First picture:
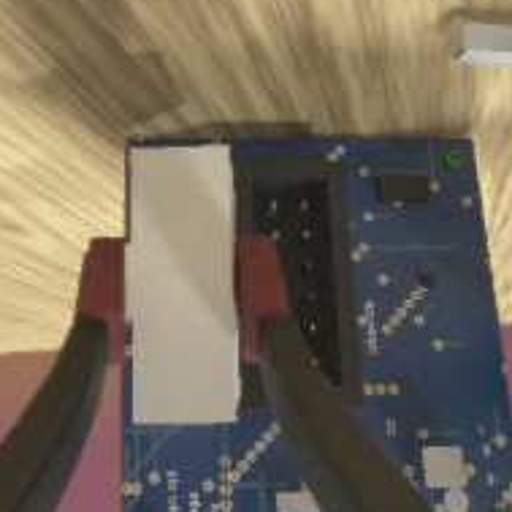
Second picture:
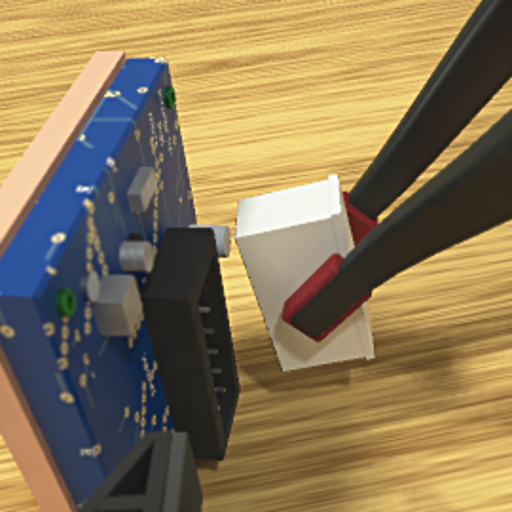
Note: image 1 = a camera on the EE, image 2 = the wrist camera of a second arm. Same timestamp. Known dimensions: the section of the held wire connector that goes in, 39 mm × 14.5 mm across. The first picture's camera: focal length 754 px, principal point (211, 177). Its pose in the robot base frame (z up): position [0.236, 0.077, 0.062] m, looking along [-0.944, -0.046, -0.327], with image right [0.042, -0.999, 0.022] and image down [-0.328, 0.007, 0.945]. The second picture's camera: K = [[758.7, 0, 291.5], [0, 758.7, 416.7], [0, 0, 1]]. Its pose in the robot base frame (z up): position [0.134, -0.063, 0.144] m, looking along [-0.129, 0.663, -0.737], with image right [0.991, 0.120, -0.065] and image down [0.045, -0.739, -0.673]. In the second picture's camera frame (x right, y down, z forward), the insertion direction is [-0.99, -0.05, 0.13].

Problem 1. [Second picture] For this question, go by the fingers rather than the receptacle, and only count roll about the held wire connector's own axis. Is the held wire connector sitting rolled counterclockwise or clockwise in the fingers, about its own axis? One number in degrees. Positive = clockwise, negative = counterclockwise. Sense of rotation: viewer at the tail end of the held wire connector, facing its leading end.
-1

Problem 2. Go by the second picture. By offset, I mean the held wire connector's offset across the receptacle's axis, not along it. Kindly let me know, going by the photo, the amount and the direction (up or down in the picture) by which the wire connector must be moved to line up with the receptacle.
Down, 14 mm

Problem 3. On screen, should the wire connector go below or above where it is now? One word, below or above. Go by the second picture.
below

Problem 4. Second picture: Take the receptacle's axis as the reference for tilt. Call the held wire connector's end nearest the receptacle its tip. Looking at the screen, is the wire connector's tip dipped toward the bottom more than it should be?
Yes

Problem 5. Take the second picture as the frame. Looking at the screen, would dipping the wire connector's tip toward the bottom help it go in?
No

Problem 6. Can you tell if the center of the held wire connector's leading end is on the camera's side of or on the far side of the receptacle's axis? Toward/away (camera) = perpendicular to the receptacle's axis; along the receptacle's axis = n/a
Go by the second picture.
Far side

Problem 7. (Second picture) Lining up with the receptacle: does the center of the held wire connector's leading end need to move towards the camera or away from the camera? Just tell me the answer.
Towards

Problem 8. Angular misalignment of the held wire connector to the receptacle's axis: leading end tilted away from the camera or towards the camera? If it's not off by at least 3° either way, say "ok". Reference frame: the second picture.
ok

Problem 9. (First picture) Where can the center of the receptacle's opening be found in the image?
(295, 278)

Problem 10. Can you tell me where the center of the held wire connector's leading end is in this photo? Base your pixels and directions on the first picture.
(195, 283)

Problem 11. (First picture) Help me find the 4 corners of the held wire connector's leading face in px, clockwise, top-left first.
(154, 175), (233, 173), (239, 395), (156, 397)

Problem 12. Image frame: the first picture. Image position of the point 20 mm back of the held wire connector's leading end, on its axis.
(183, 281)

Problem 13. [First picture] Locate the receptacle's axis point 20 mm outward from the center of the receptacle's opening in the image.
(314, 253)

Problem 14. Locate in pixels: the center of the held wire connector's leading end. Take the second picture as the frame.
(261, 290)

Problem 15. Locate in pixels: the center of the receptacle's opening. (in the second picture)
(219, 351)

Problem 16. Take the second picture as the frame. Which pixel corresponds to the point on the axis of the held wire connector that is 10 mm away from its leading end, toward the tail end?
(303, 281)

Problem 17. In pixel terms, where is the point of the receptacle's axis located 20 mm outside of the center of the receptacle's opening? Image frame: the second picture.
(311, 355)

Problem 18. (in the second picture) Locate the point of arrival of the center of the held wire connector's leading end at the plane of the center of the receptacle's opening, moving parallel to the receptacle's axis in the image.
(233, 289)

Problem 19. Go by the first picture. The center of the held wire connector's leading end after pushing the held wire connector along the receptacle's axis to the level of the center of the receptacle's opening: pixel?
(194, 289)
